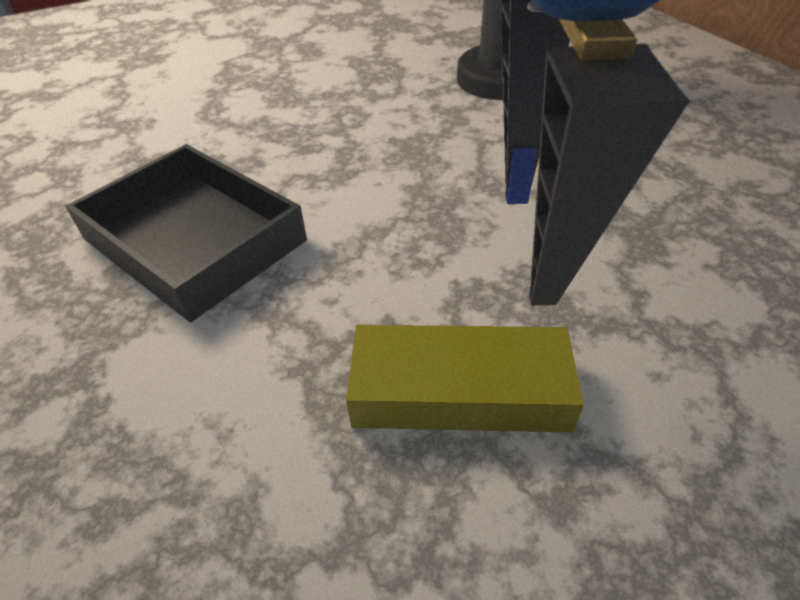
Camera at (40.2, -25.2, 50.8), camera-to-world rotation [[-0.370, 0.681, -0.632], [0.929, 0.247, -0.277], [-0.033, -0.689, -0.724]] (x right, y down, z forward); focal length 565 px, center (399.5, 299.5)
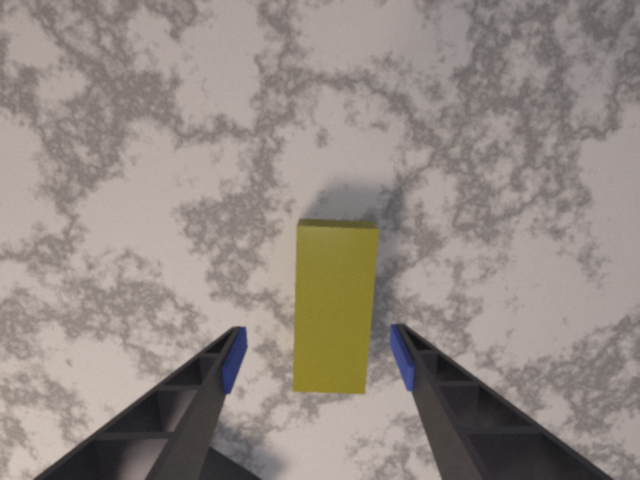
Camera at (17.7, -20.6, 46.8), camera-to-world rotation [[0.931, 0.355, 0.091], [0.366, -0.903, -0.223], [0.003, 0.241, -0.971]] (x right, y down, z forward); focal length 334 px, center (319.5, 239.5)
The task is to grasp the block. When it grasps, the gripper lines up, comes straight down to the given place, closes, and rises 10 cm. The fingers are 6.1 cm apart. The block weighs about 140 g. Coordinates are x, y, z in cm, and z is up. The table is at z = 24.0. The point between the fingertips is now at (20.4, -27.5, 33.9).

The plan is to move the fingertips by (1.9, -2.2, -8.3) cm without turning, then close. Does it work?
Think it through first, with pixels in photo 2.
Open fingertips: (288, 309) and (377, 308)
Their height above the table: 1.6 cm
Way in: clear.
The fingers overlap it by 1.1 cm from their tips.
Width at the pads: 5.0 cm
Once gripped, the pads press on it head-on.
Weight: about 140 g
Center of mass: (332, 306), 0.1 cm horizontally from the middle of where it's gripped
The pads can hold that.
Answer: Yes.

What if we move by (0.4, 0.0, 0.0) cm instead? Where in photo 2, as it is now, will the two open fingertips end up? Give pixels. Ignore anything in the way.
(255, 339) and (397, 337)
